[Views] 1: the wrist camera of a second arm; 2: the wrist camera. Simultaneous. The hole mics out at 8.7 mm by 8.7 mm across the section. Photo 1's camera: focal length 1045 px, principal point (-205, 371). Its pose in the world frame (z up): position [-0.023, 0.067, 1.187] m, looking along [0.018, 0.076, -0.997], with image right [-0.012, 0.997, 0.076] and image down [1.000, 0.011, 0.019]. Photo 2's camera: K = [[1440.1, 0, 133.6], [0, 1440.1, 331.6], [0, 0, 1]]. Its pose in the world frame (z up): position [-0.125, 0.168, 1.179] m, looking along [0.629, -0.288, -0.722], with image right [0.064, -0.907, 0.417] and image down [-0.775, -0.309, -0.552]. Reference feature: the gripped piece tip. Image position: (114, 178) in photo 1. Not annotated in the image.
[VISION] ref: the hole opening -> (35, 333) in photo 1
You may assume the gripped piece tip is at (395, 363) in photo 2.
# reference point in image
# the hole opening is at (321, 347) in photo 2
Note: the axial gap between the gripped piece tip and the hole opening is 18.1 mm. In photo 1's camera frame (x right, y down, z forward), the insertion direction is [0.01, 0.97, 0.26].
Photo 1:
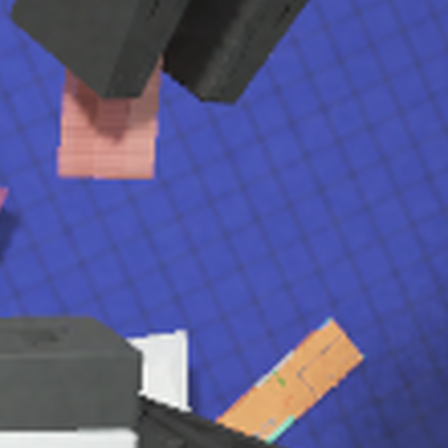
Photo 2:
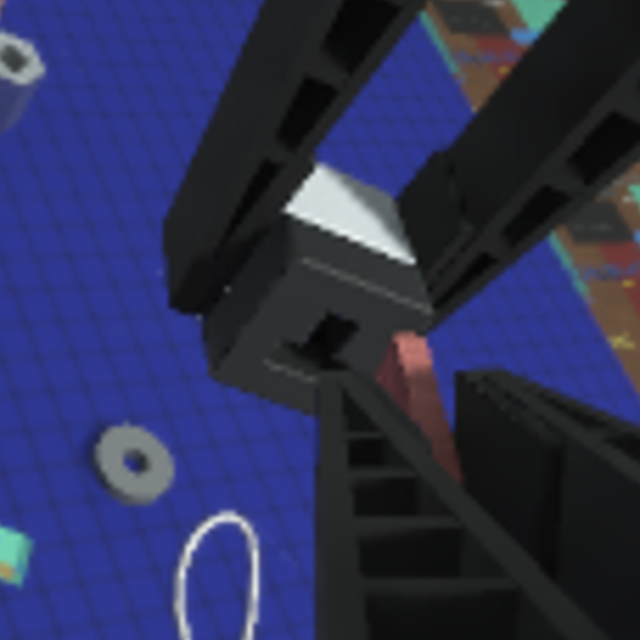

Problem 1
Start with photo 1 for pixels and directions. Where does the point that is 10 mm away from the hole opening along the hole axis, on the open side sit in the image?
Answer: (39, 244)
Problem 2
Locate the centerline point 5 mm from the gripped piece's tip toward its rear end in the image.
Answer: (118, 124)
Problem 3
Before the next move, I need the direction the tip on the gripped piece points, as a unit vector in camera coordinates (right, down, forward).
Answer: [-0.01, 0.98, 0.21]
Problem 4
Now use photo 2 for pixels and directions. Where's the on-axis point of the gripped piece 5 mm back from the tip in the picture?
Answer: (404, 400)
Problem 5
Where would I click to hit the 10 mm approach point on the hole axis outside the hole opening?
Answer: (338, 409)
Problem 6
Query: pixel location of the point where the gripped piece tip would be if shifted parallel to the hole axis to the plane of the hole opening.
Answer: (359, 251)
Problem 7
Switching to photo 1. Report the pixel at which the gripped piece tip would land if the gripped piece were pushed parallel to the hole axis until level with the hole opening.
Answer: (101, 361)
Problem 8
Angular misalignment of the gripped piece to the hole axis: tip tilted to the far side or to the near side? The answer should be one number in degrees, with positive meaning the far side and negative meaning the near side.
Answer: -3.1
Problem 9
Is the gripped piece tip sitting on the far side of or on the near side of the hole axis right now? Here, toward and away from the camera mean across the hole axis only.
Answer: Near side
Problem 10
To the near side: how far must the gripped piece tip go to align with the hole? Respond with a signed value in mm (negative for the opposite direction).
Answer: -11.4
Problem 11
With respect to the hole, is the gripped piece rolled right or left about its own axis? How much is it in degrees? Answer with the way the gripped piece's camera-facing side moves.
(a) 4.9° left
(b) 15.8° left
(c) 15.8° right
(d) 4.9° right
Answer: c
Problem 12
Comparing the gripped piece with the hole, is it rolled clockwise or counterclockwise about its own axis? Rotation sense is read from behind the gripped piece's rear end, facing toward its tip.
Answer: Counterclockwise
